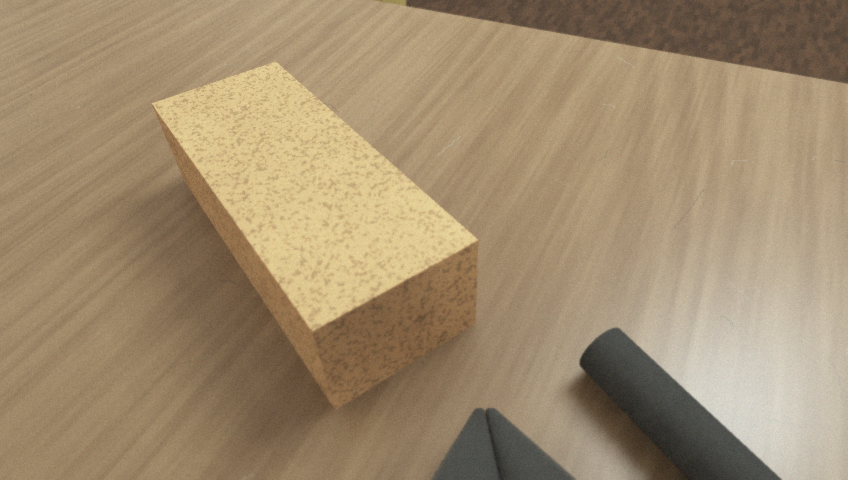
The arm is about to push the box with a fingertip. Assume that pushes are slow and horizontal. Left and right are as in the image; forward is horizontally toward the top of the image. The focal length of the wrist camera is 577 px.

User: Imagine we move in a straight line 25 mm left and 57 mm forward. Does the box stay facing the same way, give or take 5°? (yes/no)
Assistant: no

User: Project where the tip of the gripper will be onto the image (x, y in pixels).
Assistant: (397, 277)

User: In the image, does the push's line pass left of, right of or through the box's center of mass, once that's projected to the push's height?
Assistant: Right of it

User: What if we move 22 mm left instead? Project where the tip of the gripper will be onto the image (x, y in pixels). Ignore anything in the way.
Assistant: (404, 436)

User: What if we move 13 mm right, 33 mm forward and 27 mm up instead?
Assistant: (529, 274)

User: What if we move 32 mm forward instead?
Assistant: (477, 337)
